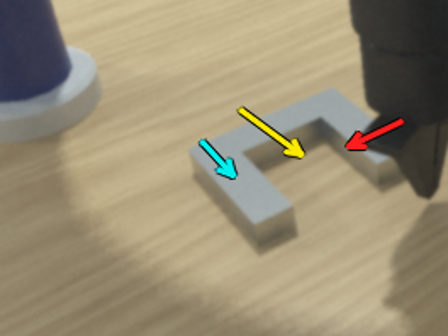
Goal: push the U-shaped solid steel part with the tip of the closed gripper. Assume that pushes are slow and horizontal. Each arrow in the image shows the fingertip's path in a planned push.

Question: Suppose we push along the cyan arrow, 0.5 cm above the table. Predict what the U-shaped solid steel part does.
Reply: It slides, and turns counterclockwise by about 20° (seen from above).
